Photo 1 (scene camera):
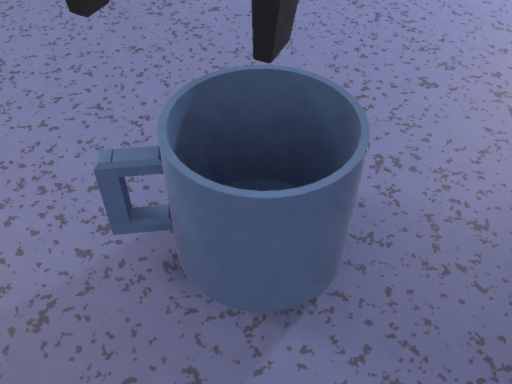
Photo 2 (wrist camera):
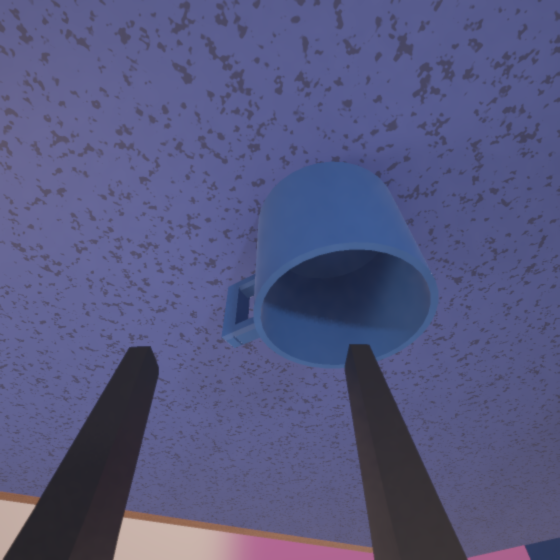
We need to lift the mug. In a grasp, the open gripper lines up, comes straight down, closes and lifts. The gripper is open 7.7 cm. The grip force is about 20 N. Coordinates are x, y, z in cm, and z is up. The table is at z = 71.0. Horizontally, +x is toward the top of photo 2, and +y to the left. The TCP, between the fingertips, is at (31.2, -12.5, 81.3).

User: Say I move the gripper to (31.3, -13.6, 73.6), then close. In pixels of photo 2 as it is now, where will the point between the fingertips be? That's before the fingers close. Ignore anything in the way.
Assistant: (277, 241)

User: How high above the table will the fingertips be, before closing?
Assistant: 2.6 cm

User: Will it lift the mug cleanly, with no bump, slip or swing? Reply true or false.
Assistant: true

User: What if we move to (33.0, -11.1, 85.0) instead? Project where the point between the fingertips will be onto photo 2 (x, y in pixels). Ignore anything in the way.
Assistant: (194, 423)

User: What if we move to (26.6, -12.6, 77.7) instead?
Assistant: (261, 351)
